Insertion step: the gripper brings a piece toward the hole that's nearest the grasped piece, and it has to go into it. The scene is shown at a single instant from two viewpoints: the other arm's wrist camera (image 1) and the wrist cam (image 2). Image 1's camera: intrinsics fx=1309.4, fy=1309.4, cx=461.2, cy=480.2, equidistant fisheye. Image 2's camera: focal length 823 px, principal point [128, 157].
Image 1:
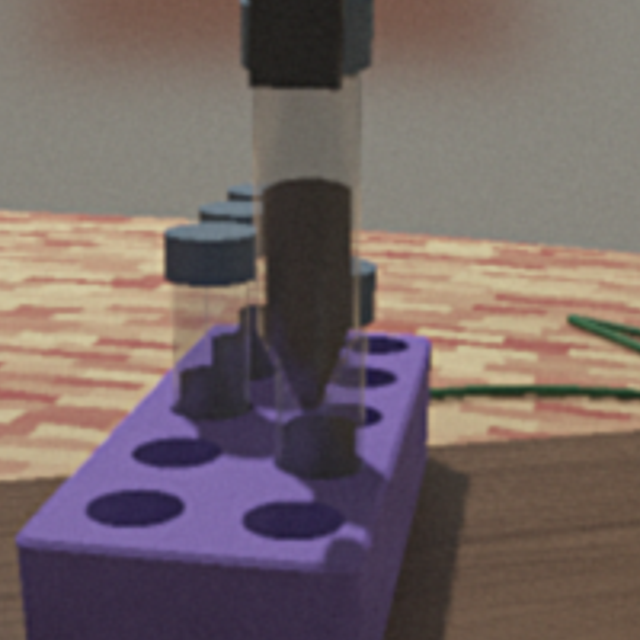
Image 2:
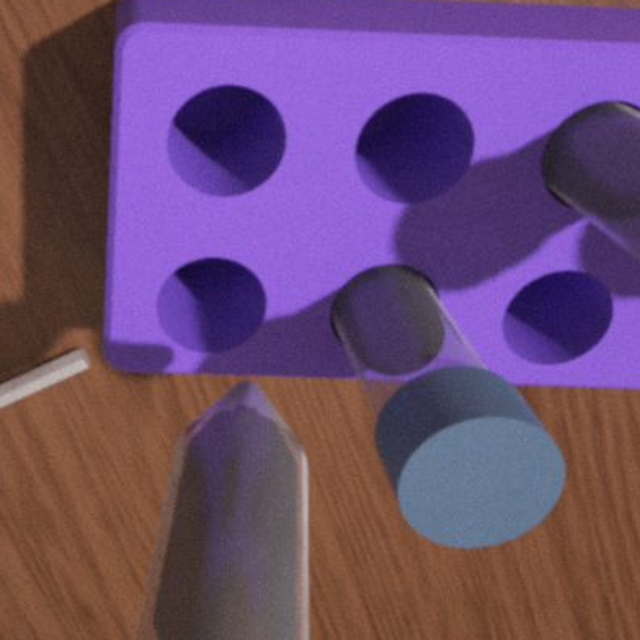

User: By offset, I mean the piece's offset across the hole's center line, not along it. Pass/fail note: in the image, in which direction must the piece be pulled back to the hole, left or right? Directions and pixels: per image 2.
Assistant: Left
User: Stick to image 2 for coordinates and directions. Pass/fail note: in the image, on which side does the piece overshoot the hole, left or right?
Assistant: Right
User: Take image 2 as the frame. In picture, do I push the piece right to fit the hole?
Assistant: No
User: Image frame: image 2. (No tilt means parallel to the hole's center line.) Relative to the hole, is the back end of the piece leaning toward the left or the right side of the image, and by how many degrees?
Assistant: Toward the left side, 11.2 degrees
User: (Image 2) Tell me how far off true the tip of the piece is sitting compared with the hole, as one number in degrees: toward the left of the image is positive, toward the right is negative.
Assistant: -11.2°
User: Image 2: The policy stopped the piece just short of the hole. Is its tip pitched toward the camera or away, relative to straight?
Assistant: Its tip is pitched away from the camera.
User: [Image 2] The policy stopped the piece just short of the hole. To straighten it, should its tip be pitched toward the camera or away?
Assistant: Its tip should be pitched toward the camera.
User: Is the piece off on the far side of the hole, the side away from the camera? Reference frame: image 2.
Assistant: Yes
